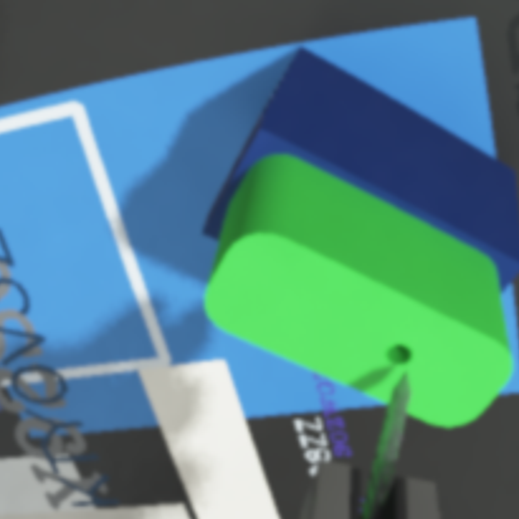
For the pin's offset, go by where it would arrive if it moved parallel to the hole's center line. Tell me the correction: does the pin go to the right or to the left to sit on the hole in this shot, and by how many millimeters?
To the left, 1.4 millimeters

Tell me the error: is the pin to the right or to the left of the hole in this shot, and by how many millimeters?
To the right, 1.4 millimeters

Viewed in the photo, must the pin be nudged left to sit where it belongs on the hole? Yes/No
Yes

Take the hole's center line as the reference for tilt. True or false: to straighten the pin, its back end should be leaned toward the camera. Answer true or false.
true

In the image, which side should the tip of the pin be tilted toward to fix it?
Left

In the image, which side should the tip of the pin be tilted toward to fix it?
Left

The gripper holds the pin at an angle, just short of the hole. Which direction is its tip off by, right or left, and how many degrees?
Right, 10.6 degrees
